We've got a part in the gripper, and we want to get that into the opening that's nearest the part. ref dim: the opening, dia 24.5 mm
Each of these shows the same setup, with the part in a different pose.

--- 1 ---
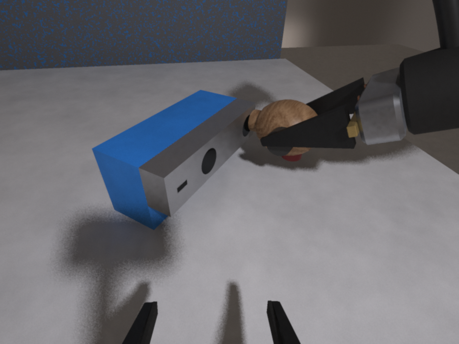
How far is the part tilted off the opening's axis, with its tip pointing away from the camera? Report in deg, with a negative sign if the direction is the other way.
3

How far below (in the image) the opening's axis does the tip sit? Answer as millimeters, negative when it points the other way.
-7.7
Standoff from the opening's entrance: 0.8 mm

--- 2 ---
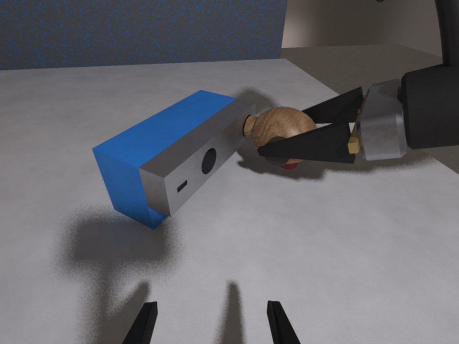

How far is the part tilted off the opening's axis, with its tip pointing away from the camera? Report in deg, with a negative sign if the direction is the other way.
0

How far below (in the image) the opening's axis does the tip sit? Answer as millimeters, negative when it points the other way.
0.0
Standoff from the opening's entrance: 1.3 mm

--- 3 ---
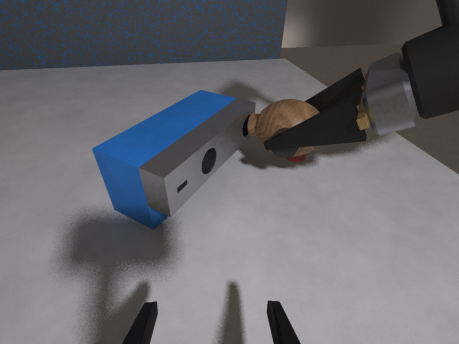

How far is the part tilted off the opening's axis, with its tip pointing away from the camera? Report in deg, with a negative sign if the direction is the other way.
1

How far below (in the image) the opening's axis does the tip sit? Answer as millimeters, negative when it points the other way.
-2.4
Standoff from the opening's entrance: 5.0 mm

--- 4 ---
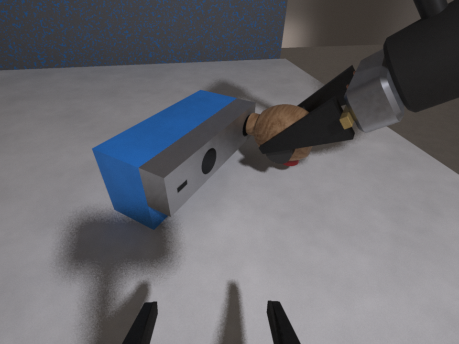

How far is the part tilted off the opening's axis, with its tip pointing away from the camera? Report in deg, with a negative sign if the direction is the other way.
-1

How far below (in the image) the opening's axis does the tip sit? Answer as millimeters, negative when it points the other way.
-3.3
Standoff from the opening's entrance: 1.7 mm

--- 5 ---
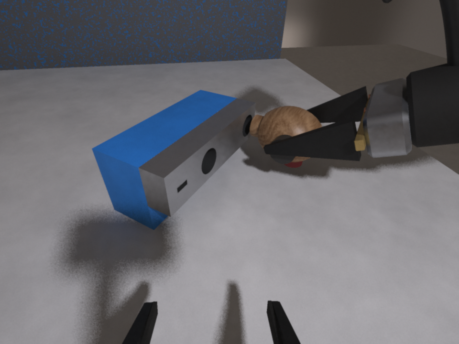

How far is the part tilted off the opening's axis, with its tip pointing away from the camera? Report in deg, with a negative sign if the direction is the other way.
0

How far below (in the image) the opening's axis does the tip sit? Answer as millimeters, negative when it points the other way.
-2.6
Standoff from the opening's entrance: 4.8 mm

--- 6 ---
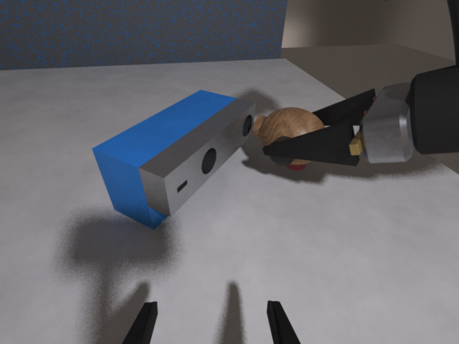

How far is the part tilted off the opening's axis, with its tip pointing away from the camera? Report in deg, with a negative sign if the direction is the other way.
6

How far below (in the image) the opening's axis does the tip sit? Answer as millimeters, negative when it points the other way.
-3.0
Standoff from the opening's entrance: 9.6 mm

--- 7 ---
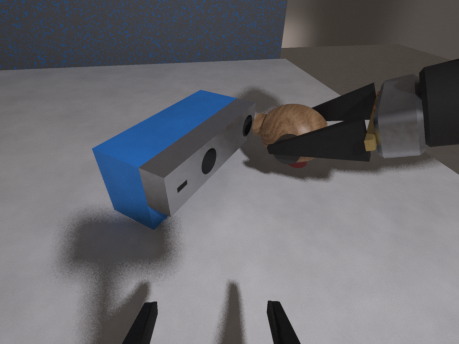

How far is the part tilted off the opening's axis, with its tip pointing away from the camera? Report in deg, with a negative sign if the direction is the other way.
0

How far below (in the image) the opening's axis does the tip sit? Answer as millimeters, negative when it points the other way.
-4.6
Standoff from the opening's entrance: 10.5 mm

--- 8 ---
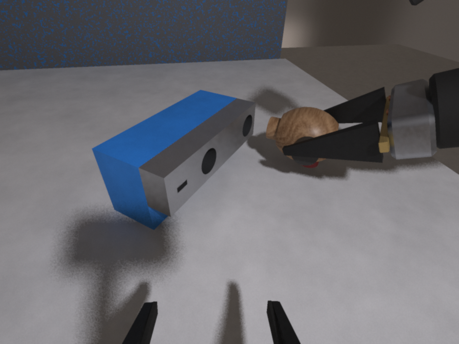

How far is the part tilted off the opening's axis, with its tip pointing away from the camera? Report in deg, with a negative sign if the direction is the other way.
-5

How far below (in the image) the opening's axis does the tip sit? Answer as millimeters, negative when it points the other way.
-4.4
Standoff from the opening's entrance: 20.8 mm
